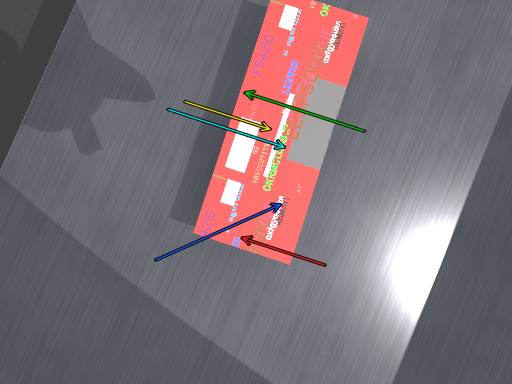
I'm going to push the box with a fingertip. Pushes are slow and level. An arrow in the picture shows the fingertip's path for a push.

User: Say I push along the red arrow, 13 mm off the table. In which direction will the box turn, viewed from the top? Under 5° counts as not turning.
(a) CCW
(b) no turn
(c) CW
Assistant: c
